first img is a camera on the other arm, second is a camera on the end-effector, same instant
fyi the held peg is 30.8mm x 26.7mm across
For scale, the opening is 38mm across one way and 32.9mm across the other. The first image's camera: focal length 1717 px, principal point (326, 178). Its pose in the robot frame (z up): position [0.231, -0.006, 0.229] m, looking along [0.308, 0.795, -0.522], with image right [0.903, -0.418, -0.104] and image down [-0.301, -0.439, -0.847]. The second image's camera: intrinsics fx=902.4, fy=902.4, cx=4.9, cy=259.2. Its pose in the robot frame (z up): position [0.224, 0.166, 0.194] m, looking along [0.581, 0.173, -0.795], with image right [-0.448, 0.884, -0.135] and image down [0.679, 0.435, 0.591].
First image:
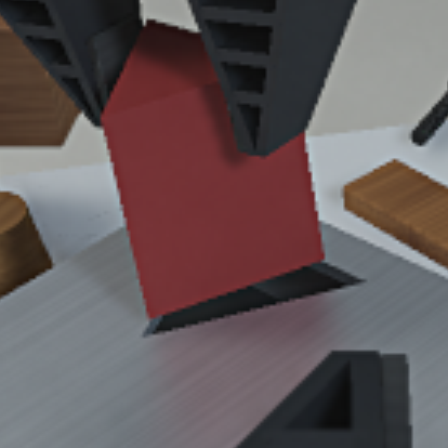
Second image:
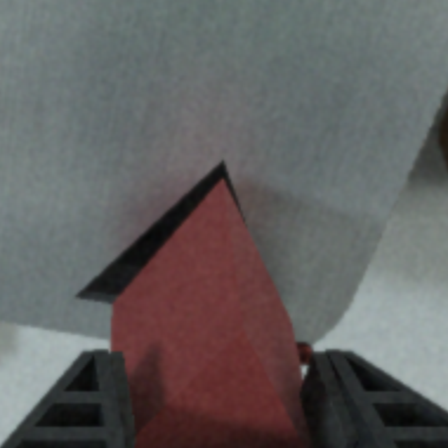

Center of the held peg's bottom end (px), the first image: (220, 261)
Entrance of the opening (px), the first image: (240, 273)
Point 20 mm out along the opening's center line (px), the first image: (224, 172)
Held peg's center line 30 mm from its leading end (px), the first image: (189, 108)
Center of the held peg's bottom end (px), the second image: (207, 270)
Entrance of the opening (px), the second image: (191, 267)
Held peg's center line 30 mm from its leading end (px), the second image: (218, 391)
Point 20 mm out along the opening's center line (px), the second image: (195, 344)
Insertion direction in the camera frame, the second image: [0.14, -0.59, 0.80]
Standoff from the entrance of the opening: 2.7 mm
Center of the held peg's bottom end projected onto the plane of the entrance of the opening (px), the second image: (206, 260)
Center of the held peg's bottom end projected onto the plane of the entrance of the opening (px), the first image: (222, 274)
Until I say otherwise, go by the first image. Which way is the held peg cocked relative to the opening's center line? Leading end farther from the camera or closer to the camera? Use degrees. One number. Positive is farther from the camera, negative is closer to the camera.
+1
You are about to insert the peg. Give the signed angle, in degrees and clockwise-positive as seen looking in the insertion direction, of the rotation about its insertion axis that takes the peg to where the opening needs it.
+6°
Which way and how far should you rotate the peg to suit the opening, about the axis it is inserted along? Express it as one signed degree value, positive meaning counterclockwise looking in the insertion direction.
-6°
